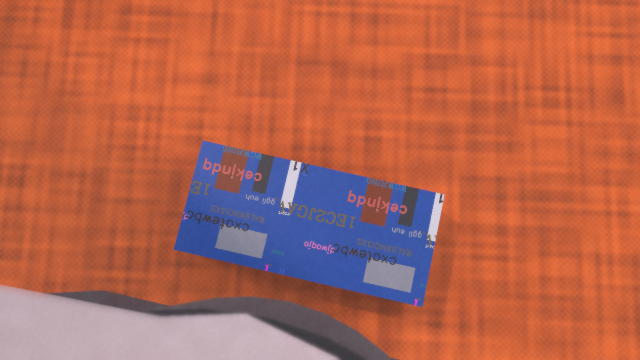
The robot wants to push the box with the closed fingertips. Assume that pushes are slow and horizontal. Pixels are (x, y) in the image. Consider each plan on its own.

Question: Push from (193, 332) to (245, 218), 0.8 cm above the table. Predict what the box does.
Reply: It slides, and turns clockwise by about 20° (seen from above).

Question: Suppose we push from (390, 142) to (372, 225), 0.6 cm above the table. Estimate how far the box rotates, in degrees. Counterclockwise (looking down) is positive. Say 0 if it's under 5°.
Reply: -18

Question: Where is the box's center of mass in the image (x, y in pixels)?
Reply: (310, 225)

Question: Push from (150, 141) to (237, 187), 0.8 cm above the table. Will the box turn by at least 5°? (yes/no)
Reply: no

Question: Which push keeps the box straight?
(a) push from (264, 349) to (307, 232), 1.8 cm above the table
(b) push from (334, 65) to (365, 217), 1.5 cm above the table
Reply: (a)

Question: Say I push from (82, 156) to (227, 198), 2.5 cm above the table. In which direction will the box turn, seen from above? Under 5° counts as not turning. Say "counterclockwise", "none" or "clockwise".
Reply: none

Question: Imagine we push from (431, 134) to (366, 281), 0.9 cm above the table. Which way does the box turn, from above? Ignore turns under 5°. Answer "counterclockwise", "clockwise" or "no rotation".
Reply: clockwise

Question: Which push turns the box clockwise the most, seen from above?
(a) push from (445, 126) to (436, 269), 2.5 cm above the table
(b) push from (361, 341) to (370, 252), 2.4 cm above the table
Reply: (a)

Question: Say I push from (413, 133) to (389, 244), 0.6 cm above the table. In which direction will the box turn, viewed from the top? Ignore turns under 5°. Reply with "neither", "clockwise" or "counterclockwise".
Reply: clockwise

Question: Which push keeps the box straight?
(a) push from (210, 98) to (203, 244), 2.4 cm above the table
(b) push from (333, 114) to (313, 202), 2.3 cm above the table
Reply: (b)
